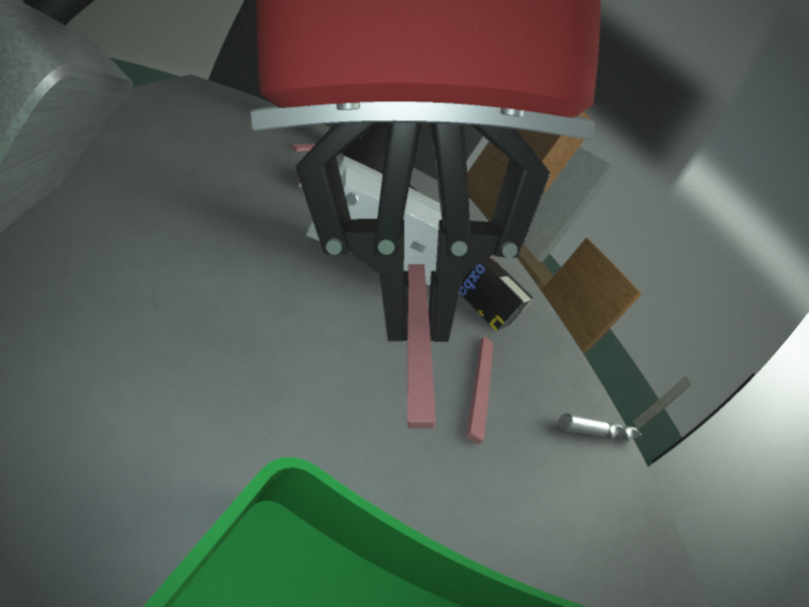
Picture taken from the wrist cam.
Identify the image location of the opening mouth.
(417, 246)
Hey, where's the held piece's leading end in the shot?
(416, 267)
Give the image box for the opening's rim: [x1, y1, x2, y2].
[409, 240, 426, 253]
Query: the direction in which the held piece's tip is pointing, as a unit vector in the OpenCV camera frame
[0.01, -0.58, 0.81]
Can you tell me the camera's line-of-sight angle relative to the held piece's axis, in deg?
29.7
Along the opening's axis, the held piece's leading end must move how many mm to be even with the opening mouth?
24.7 mm
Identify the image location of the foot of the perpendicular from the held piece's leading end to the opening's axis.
(427, 273)
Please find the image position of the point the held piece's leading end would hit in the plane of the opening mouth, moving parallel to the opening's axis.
(408, 241)
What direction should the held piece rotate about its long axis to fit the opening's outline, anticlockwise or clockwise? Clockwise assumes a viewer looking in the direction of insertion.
clockwise
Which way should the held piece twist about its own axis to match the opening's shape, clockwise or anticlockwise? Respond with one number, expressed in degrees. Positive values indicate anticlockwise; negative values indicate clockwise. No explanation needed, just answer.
-30.0
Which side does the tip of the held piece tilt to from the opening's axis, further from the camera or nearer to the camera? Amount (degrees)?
6.2° further
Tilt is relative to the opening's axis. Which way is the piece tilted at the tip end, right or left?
Right
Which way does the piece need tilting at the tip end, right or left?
Left
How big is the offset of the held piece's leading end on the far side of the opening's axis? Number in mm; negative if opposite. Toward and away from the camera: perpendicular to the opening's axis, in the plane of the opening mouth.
-5.3
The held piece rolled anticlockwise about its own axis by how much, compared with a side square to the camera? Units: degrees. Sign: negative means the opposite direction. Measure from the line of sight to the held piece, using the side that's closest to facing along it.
-3.5
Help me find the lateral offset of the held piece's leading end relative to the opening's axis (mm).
6.5
